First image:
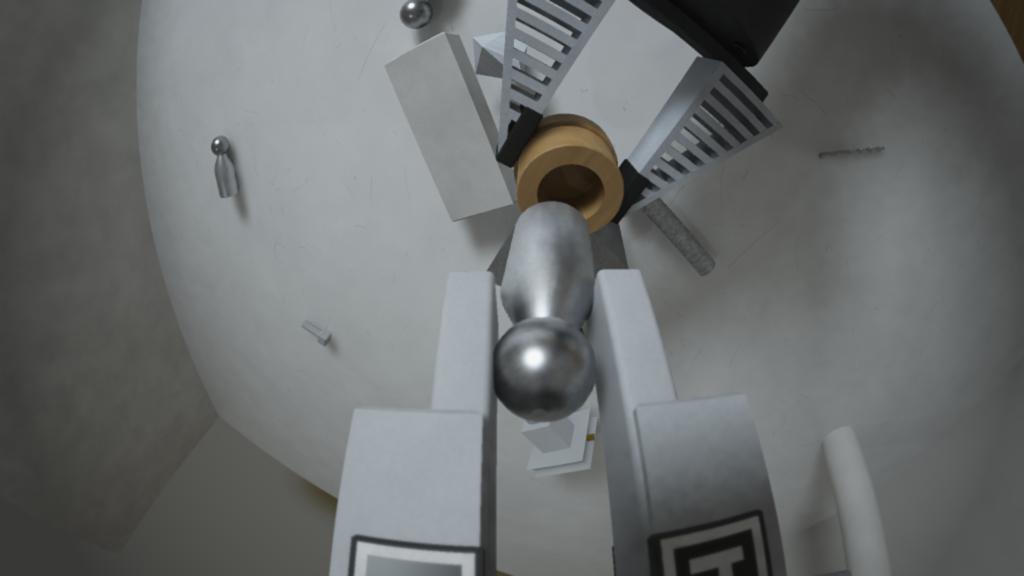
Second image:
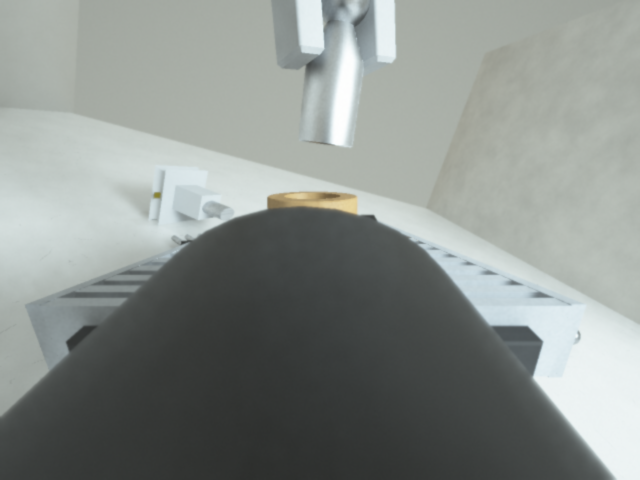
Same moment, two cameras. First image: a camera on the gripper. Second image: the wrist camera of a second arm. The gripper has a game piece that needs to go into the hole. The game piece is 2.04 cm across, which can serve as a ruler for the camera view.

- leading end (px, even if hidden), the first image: (552, 235)
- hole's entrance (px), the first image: (570, 194)
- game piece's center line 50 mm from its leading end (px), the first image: (542, 384)
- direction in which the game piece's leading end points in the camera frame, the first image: [0.12, -0.61, 0.79]
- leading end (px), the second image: (325, 143)
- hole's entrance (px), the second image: (312, 195)
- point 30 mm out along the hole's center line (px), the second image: (311, 109)
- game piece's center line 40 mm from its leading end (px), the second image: (340, 20)
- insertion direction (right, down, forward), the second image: [0.00, 0.97, 0.24]
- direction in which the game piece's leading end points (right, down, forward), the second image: [-0.12, 0.95, 0.30]
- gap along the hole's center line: 18.8 mm
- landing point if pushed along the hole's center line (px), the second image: (325, 194)
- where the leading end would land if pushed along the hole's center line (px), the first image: (549, 199)
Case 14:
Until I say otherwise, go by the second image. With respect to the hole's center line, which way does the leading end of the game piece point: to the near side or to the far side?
far side
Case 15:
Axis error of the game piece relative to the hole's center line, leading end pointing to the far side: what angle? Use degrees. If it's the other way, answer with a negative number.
3.6
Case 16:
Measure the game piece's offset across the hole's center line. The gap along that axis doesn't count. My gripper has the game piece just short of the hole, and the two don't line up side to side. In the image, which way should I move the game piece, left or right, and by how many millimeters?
Left, 4.8 mm
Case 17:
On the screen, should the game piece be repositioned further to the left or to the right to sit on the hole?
It should be repositioned further to the left.
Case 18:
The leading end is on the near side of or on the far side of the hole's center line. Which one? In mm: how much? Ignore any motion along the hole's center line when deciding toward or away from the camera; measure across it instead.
far side, 5.0 mm
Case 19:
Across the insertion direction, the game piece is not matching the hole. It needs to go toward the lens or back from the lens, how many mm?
Toward the lens, 5.0 mm.
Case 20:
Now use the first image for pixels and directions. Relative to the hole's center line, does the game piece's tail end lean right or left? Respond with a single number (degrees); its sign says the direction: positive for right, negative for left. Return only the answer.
-3.2
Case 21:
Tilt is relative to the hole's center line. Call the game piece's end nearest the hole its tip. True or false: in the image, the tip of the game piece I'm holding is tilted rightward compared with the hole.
True
